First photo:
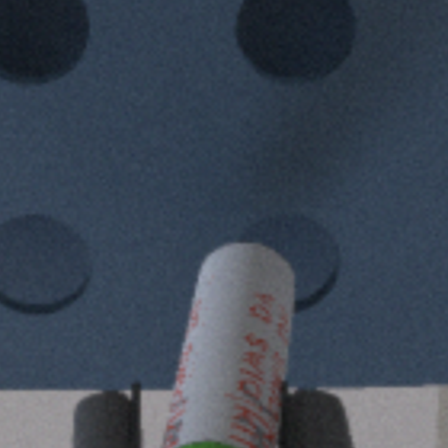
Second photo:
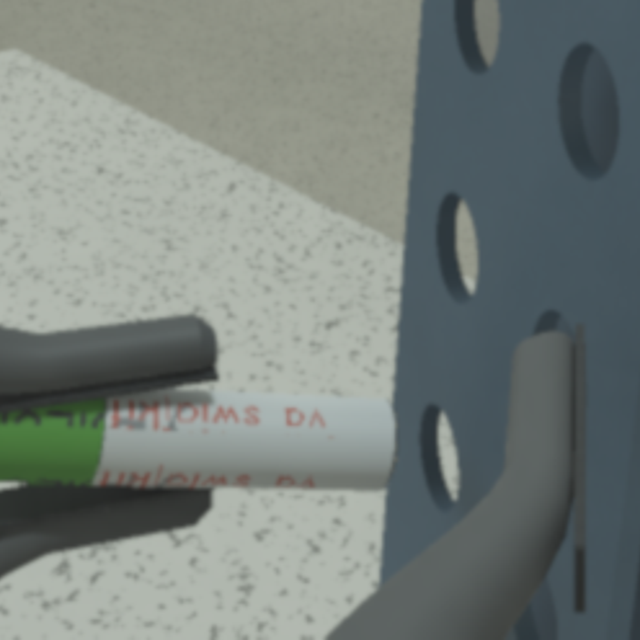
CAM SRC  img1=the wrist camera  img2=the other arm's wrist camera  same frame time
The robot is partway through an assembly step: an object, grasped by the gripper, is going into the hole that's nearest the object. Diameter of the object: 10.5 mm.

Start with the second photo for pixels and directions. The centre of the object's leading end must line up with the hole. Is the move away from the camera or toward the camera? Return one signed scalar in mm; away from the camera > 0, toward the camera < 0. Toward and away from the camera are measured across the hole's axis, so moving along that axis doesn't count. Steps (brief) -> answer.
The second photo: tip at (384, 444), hole at (438, 457)
The first photo: tip at (247, 280), hole at (284, 265)
Let g be the gap along the axis, d the offset away from the second photo's camera, and s the offset downward in the second photo
s ≈ -2.6 mm
In the second photo it looks 5.9 mm out along the axis: 0.95 g + 0.33 d = 5.9
In the first photo it looks 0.7 mm out along the axis: 0.48 g + 0.81 d - 0.33 s = 0.7
Solving: g = 7.9 mm, d = -4.9 mm
Answer: 4.9
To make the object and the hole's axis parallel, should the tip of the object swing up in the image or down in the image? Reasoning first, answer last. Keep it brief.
Tip at (384, 444)
30 mm back along its center line: (123, 435)
If it were straight, that would be at (122, 491)
The difference has a component of 55.1 px up in the image
At about 9.41 px/mm, that's 55.1 / 9.41 = 5.9 mm
Its back end leans asin(5.9 / 30) = 11° that way, so its tip points down in the image
Answer: Up
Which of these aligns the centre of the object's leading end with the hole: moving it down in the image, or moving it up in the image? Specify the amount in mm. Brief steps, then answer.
Tip at (384, 444), hole at (438, 457)
Gap along the axis ≈ 8.0 mm
Pushed straight in, it lands at (448, 433)
Its miss has a component of 22.0 px up in the image
Scale that way ≈ 8.51 px/mm
Offset = 22.0 / 8.51 = 2.6 mm
Answer: Down, 2.6 mm
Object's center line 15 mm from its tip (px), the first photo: (233, 364)
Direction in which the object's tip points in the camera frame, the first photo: [0.17, -0.45, 0.88]
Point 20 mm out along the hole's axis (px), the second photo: (277, 487)
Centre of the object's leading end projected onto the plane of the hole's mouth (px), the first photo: (241, 246)
